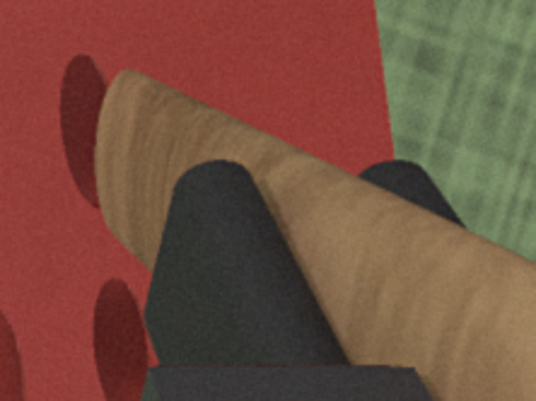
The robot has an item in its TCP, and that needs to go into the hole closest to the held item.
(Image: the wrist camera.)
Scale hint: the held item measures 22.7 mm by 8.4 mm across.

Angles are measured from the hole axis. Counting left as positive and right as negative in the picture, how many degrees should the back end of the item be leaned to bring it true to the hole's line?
-2°

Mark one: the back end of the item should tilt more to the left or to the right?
right

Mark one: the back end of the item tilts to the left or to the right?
left

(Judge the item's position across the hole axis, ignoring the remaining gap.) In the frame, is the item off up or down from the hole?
up

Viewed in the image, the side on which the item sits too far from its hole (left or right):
Left

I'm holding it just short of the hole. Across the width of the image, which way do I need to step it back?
To the right.

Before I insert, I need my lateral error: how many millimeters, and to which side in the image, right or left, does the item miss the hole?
1.1 mm, left

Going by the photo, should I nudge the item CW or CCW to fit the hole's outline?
Nudge it 9° CCW.

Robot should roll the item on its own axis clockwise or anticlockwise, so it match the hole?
anticlockwise

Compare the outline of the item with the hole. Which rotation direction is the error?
Clockwise
